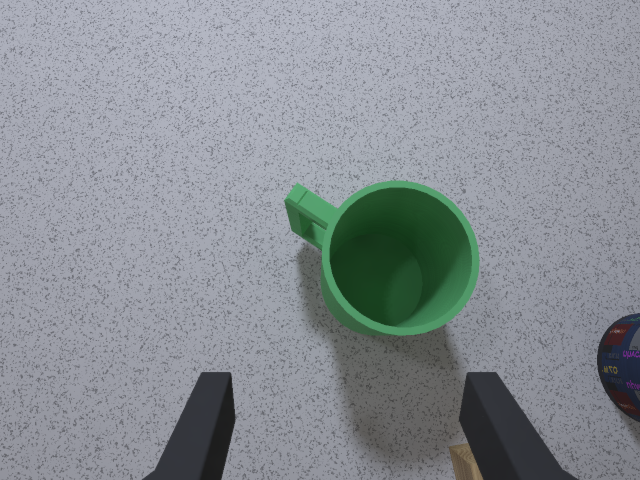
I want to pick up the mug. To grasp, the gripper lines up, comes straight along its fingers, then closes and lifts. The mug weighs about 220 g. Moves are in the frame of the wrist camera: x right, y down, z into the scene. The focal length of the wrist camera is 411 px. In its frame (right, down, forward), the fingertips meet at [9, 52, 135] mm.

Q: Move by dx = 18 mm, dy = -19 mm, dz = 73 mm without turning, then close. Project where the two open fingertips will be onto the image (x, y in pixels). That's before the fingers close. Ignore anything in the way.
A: [299, 303] and [447, 303]

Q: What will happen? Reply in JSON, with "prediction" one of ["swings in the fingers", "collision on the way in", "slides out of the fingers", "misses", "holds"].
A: {"prediction": "collision on the way in"}
